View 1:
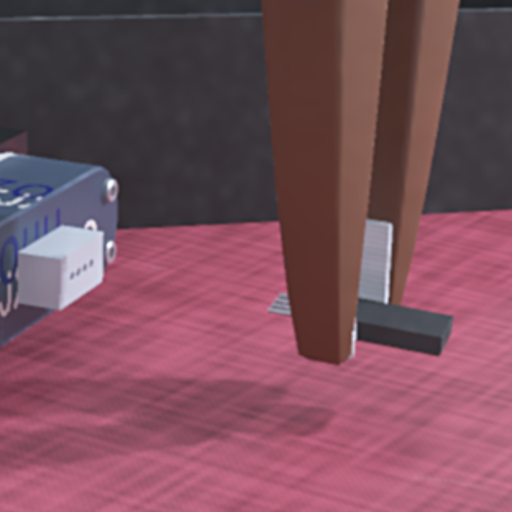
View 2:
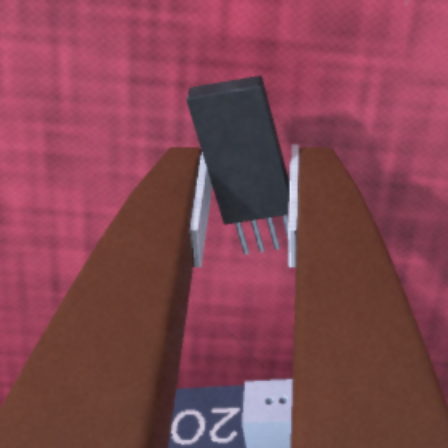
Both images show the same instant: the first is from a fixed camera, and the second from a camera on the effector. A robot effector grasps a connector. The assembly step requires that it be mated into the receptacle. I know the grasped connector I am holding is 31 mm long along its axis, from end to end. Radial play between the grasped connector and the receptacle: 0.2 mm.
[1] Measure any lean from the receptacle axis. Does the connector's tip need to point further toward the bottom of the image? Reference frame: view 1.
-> Yes
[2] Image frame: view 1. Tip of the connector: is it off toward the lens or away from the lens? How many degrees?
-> Toward the lens, 8.1°
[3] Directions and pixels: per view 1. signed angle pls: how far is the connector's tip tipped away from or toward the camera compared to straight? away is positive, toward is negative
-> -8.1°
